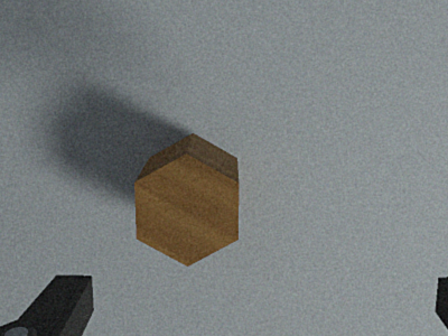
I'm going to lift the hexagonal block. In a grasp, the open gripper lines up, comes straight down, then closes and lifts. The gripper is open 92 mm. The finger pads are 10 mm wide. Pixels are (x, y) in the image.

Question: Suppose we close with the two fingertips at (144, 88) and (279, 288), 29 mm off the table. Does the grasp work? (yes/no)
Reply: yes
